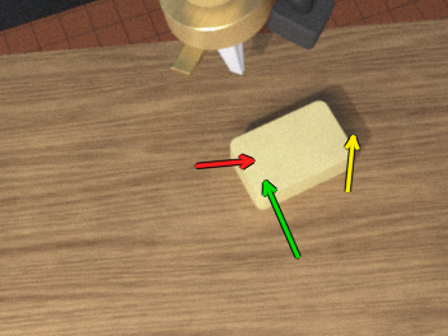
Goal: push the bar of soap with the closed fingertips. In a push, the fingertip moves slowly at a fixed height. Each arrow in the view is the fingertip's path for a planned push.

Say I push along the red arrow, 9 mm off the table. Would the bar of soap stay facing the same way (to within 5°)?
Yes
